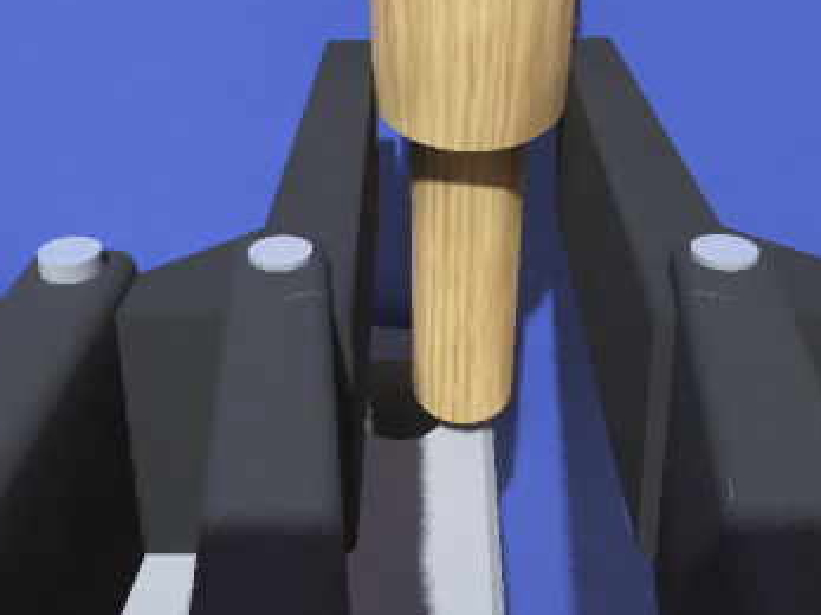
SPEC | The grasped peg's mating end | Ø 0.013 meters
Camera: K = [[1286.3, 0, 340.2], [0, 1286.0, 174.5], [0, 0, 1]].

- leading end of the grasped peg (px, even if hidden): (462, 390)
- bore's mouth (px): (396, 397)
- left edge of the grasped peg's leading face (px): (421, 386)
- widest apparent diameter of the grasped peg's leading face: 82 px
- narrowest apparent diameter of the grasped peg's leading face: 62 px
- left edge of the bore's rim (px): (343, 389)
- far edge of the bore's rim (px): (402, 359)
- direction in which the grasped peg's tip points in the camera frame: [0.04, 0.78, 0.63]
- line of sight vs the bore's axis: 42°
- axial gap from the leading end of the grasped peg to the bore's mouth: 3.4 mm
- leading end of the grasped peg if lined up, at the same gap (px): (398, 380)
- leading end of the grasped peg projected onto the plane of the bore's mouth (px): (459, 407)
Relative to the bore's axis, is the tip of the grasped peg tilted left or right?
right
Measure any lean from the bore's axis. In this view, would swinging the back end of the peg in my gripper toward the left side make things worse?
Yes
